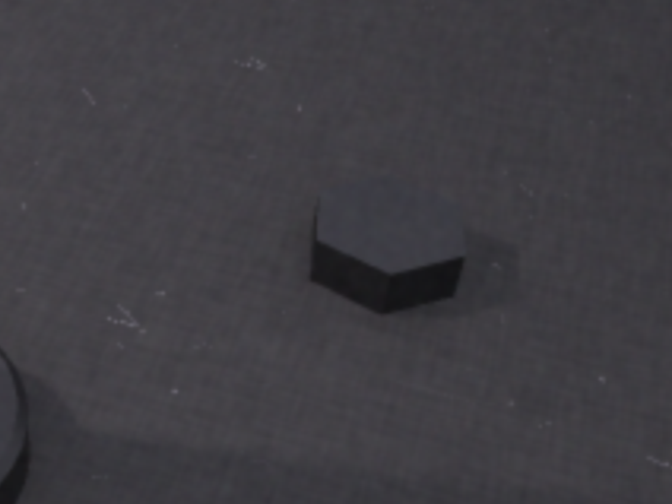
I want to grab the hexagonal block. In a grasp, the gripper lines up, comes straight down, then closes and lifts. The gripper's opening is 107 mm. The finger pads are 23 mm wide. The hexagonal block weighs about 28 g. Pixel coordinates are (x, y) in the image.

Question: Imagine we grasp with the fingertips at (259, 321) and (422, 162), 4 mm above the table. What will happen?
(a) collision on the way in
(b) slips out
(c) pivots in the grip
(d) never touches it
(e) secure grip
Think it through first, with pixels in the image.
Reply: Way in: clear.
The fingers overlap it by 13 mm from their tips.
Width at the pads: 45 mm
Once gripped, the pads press on it head-on.
Weight: about 28 g
Center of mass: (385, 242), 13 mm horizontally from the middle of where it's gripped
The pads can hold that.
Answer: e
